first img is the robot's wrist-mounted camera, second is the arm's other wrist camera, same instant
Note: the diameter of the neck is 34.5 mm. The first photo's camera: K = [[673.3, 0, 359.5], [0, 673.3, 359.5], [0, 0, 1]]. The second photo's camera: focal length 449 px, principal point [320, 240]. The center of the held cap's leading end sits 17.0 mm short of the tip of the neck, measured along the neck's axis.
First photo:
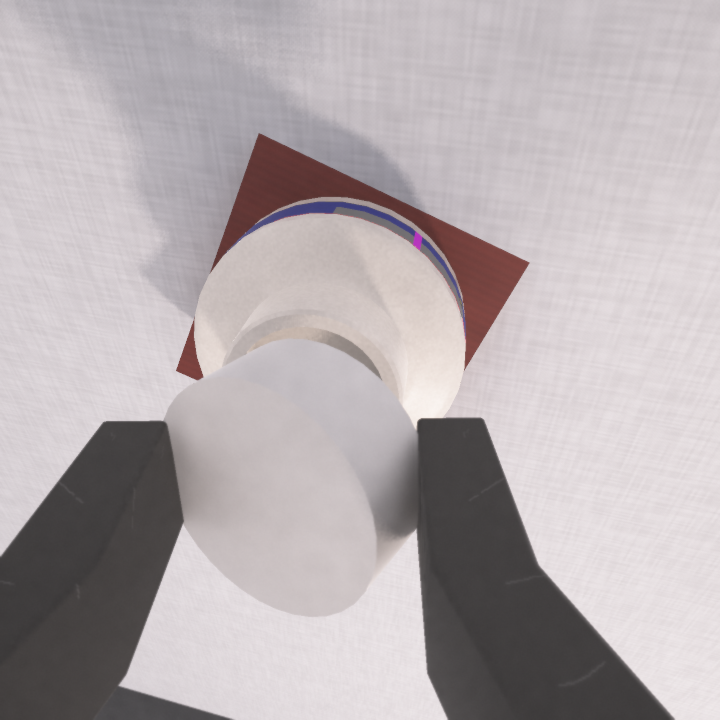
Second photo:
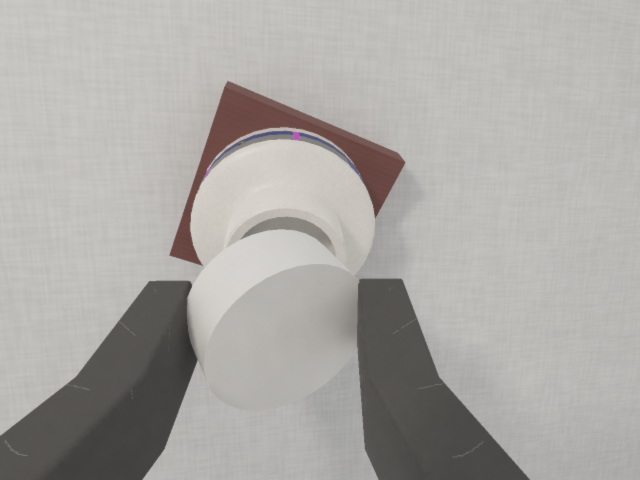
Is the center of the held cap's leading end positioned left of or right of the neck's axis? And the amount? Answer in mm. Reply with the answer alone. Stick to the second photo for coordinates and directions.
5 mm left
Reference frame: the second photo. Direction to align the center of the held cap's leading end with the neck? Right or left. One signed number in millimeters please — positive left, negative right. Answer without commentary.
-5
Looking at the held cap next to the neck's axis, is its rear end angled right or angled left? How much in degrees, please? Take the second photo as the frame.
23° right
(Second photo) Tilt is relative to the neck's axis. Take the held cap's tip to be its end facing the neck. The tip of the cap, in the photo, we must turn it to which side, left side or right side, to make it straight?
right
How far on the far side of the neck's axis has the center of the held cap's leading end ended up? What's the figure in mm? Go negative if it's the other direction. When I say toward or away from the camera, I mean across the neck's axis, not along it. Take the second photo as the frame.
0
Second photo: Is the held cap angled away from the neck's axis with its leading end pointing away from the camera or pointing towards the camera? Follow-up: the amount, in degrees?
1° towards
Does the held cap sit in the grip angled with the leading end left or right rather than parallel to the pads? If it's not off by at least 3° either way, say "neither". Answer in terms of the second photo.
left
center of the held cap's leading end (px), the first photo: [320, 451]
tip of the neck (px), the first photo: [309, 396]
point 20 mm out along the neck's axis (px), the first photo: [285, 460]
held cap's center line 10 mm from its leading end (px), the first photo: [283, 482]
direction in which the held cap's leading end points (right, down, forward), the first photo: [0.51, -0.36, 0.78]
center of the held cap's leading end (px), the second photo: [265, 300]
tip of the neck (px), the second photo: [285, 262]
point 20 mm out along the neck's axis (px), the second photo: [286, 306]
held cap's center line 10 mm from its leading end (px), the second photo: [282, 325]
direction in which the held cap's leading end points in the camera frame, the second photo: [-0.47, -0.46, 0.75]
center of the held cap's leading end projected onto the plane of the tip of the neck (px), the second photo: [266, 263]
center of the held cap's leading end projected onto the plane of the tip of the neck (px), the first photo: [337, 397]
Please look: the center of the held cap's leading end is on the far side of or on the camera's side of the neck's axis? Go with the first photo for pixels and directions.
camera's side
